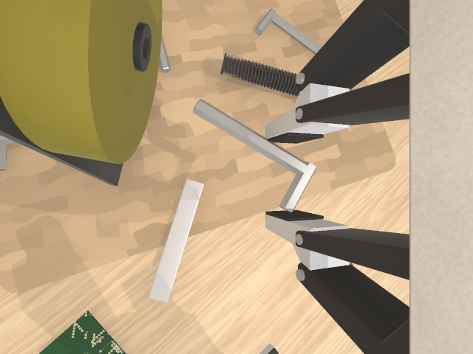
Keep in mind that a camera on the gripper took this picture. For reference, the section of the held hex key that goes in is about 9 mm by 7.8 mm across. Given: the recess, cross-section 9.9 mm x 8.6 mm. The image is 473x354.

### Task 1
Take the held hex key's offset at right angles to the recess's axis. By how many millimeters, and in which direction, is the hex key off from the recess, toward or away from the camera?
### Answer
11 mm away from the camera

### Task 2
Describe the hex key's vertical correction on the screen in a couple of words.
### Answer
Move it up

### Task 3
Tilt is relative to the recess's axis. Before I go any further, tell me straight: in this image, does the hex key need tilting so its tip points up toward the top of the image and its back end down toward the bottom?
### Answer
No

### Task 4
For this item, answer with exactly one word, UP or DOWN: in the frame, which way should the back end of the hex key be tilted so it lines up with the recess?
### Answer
UP

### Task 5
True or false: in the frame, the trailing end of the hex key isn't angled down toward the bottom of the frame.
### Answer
False
